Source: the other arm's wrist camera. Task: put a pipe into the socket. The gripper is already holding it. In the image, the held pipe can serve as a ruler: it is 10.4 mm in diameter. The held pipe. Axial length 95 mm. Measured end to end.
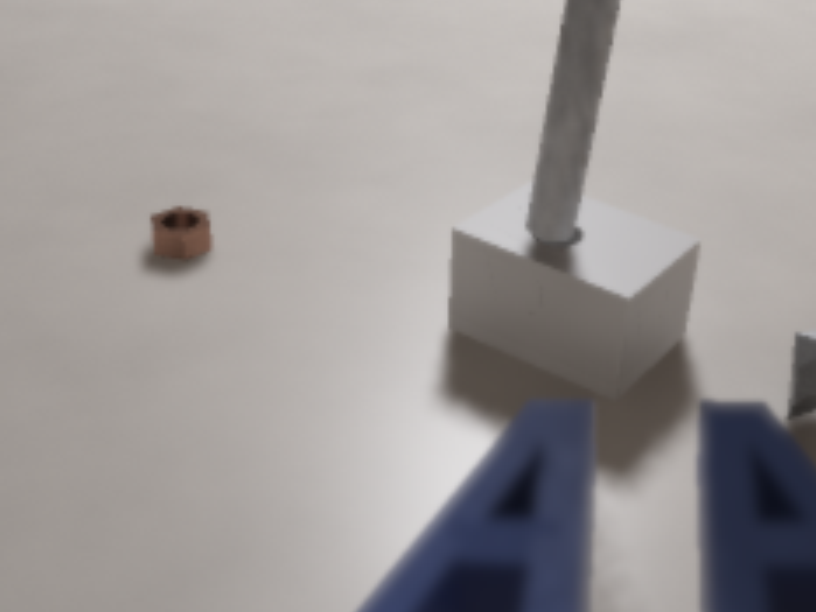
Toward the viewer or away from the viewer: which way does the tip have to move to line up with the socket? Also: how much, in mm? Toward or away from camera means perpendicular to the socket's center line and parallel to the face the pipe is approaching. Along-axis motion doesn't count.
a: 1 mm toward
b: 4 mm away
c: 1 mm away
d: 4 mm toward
b
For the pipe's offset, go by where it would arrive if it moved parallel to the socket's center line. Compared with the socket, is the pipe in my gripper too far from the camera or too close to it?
It's too close to the camera.
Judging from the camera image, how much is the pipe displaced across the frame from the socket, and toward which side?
2 mm toward the left
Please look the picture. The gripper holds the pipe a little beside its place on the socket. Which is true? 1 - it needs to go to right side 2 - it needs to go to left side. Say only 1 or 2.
1
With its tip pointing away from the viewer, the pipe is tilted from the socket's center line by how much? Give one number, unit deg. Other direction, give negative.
-2
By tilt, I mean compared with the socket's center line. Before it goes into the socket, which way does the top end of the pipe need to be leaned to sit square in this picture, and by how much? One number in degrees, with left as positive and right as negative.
5°
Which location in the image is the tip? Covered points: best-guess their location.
[549, 229]
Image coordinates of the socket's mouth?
[557, 233]
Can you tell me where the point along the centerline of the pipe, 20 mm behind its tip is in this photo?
[566, 144]
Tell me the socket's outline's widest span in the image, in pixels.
53 px
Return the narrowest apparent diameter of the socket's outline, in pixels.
25 px
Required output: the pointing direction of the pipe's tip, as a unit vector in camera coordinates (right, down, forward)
[-0.19, 0.86, 0.47]
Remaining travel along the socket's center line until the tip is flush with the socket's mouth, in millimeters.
3 mm
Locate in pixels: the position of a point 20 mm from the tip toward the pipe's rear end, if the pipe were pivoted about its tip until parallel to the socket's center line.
[557, 144]
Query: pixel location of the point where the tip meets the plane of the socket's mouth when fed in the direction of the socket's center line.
[548, 242]
